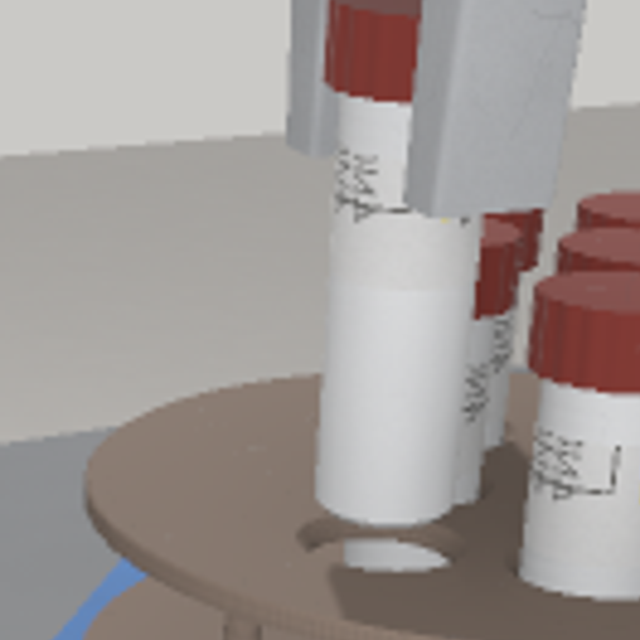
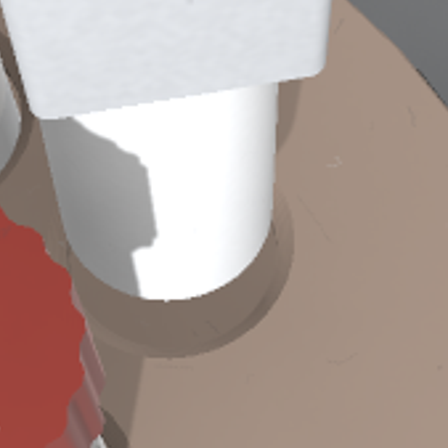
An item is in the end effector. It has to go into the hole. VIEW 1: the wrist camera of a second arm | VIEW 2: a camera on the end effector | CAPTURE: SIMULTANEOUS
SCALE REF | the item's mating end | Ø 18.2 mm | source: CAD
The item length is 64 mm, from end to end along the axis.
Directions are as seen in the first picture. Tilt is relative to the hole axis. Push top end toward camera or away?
away
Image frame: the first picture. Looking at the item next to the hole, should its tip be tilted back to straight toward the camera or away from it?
Its tip should be tilted back toward the camera.
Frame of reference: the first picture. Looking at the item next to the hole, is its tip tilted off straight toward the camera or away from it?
Its tip is tilted off away from the camera.
